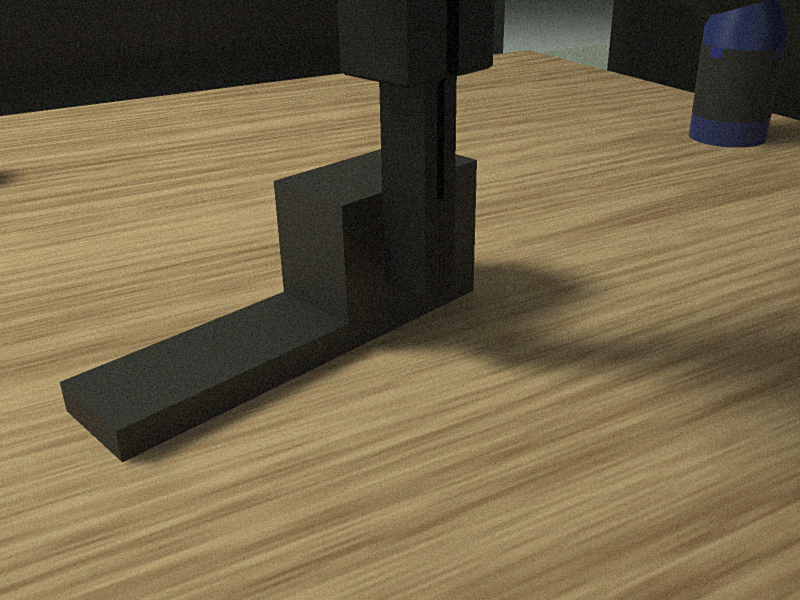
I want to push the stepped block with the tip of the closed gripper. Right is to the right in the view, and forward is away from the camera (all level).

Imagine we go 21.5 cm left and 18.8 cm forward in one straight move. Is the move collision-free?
No.
